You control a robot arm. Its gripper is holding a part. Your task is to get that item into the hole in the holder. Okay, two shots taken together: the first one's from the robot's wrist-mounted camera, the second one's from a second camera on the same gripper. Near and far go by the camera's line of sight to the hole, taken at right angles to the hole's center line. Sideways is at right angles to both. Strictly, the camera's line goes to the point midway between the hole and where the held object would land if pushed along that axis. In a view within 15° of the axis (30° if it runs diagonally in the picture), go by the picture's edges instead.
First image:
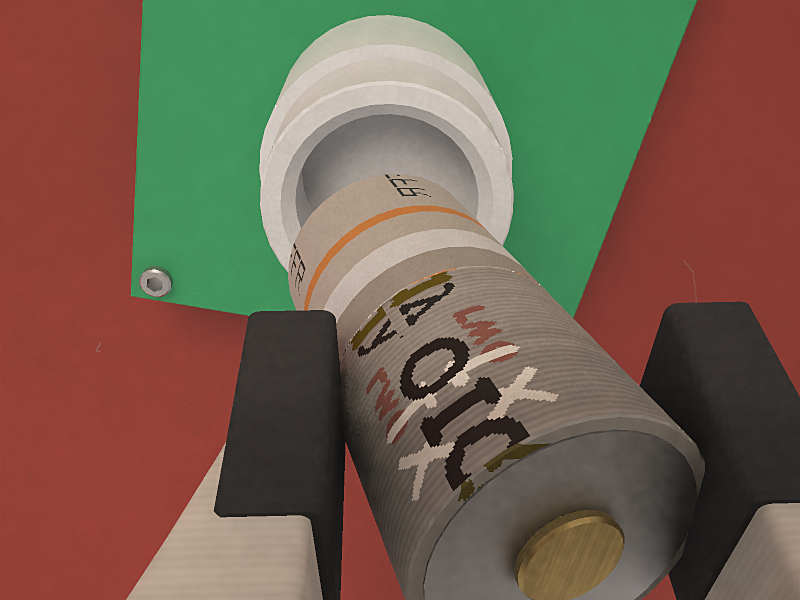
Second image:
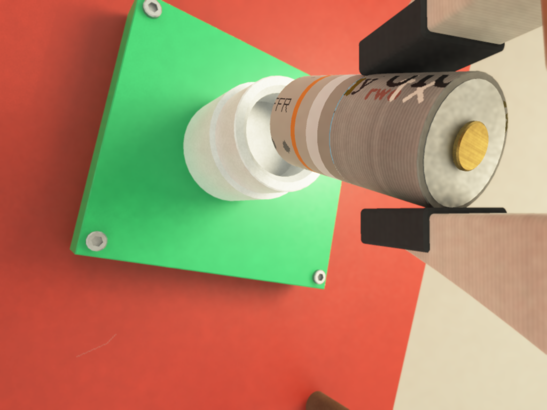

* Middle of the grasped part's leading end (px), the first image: (384, 265)
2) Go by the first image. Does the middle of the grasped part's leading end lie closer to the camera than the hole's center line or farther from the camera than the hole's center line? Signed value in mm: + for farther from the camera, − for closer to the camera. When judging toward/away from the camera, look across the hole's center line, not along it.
2
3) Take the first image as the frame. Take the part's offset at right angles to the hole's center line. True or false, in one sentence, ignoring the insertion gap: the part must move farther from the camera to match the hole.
False, it must not move farther from the camera.
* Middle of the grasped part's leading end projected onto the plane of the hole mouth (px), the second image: (281, 131)
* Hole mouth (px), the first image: (387, 209)
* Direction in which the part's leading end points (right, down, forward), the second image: [-0.50, -0.26, 0.82]
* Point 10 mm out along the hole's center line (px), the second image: (305, 128)
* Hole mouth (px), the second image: (286, 133)
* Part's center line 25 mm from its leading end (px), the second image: (369, 131)
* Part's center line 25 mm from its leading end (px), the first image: (451, 371)
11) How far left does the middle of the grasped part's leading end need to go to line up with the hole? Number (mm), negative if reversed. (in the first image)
-1
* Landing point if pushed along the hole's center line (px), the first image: (383, 222)
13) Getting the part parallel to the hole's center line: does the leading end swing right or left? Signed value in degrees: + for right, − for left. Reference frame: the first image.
16.0
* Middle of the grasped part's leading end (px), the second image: (307, 122)
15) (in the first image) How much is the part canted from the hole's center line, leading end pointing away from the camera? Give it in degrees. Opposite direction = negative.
-0.3
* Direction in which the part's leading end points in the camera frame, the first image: [-0.30, -0.48, 0.82]
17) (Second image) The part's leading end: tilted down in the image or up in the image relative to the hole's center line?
Up
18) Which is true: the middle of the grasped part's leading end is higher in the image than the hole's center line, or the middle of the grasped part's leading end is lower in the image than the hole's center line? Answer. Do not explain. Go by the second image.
Higher
